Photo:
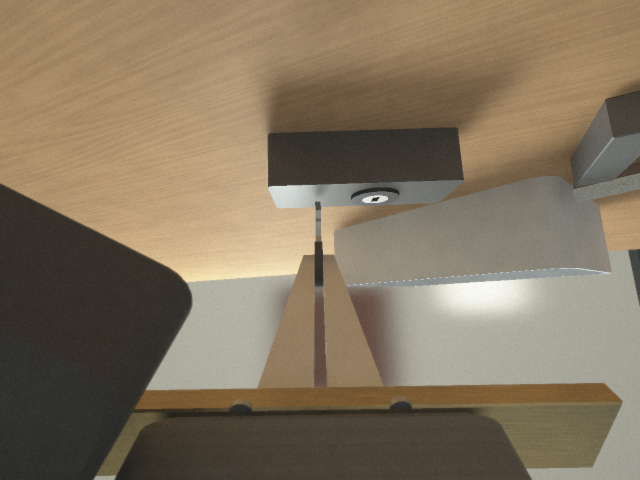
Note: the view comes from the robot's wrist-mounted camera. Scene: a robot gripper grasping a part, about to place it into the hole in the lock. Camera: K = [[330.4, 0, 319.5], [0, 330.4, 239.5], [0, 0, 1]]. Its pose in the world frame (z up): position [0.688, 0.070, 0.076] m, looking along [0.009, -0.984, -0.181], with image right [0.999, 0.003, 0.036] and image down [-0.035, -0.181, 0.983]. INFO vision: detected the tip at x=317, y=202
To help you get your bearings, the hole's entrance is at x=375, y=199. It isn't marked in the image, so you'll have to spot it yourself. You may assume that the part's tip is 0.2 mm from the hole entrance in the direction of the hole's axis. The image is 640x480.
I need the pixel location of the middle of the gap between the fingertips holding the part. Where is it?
x=318, y=260
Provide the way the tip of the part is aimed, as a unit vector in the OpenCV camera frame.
[-0.01, -0.97, 0.24]
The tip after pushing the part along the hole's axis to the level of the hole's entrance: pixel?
x=317, y=201
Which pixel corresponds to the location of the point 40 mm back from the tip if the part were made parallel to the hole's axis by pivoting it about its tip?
x=320, y=283
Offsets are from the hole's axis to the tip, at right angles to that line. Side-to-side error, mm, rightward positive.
-28.4 mm
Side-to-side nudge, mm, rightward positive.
28.4 mm
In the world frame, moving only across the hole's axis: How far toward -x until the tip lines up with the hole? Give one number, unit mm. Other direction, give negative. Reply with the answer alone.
-28.5
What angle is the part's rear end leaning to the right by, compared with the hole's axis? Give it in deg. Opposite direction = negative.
-0.9
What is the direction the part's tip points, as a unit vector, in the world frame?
[0.02, -0.06, -1.00]
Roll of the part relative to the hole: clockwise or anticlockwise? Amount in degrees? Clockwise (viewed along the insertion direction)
Unclear from this view: probably between 29.0° clockwise and 6.0° anticlockwise. A closer look or another angle would help.
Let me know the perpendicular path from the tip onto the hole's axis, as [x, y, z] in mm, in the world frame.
[28.5, 0.8, 0.0]
